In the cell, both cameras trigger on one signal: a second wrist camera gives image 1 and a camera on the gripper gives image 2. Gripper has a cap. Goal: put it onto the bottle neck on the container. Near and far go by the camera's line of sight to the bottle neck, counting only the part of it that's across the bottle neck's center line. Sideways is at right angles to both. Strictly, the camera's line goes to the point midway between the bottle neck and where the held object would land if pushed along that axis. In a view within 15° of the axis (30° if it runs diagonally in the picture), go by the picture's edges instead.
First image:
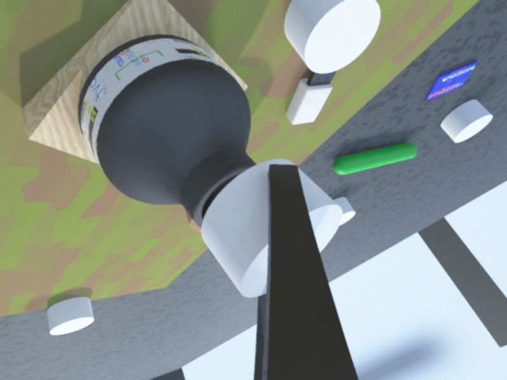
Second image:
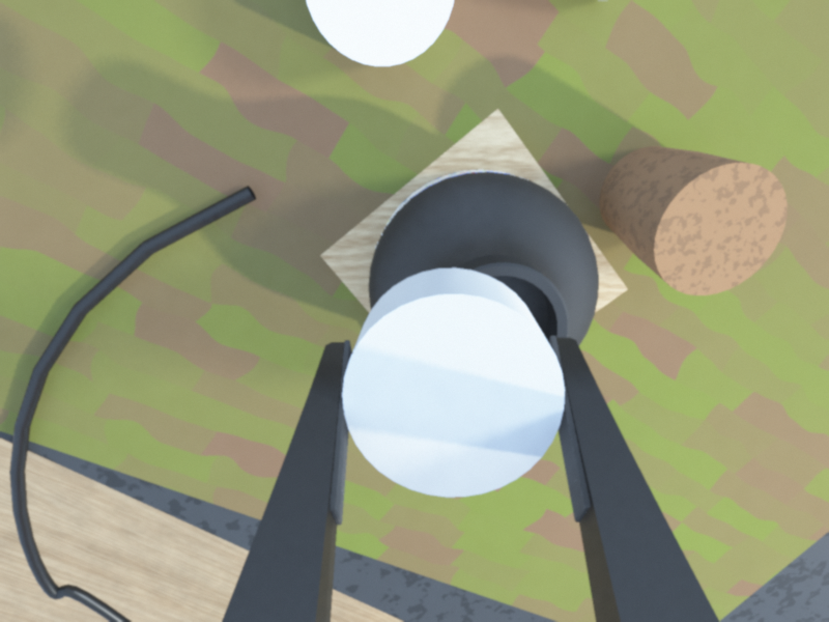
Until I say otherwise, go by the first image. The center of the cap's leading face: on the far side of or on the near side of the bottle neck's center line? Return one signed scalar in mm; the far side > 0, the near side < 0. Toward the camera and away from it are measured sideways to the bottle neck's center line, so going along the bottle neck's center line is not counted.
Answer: -11.0

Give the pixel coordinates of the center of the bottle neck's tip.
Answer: [231, 200]

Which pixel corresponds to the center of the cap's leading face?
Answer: [252, 205]

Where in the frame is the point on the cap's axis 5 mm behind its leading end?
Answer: [262, 217]

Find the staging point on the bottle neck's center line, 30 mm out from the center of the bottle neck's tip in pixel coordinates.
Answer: [287, 266]

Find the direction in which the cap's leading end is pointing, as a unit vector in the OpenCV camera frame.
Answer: [-0.58, -0.64, 0.51]

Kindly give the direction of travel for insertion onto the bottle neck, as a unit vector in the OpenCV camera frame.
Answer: [-0.58, -0.65, 0.49]

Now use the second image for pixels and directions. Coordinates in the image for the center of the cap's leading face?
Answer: [449, 357]

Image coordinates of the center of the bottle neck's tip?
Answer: [500, 331]

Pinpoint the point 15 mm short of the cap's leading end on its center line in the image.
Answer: [451, 389]

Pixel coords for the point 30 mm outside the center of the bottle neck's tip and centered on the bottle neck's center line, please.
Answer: [527, 390]

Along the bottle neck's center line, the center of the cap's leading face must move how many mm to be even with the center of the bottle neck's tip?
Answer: 12.4 mm

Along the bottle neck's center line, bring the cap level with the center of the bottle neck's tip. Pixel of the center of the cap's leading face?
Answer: [446, 336]

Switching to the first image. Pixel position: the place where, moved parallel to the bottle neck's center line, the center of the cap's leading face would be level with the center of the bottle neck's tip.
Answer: [229, 179]

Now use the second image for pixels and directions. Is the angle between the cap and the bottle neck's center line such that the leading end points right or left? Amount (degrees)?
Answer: Right, 1°
